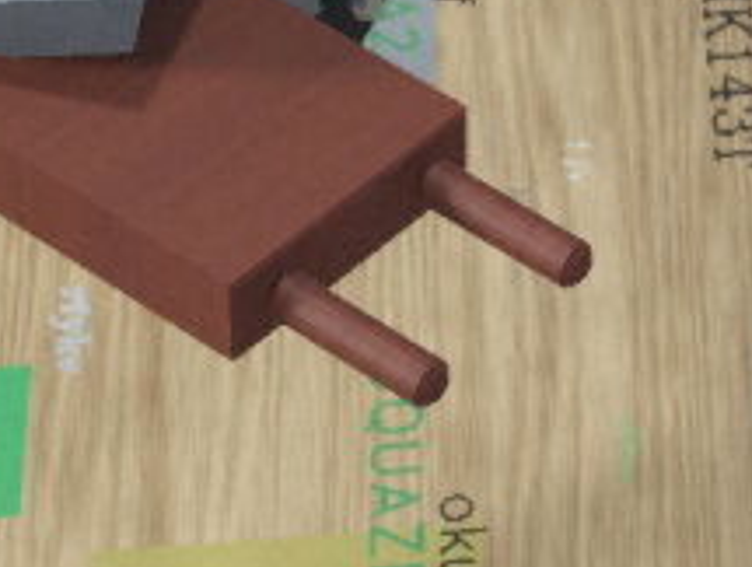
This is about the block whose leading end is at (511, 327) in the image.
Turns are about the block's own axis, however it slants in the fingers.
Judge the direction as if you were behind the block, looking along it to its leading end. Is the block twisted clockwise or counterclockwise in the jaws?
counterclockwise
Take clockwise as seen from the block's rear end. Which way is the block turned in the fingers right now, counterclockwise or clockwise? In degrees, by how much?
24 degrees counterclockwise
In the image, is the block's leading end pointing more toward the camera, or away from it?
toward
